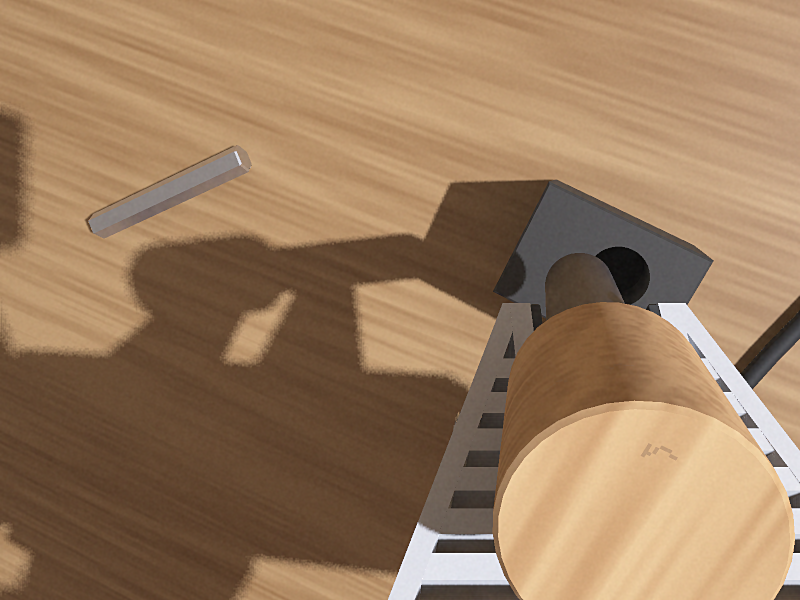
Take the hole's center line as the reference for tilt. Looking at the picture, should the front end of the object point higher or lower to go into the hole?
lower
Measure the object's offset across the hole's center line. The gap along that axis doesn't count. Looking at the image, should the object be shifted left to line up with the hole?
No
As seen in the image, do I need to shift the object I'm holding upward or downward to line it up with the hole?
downward
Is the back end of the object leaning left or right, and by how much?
Right, 4.4°
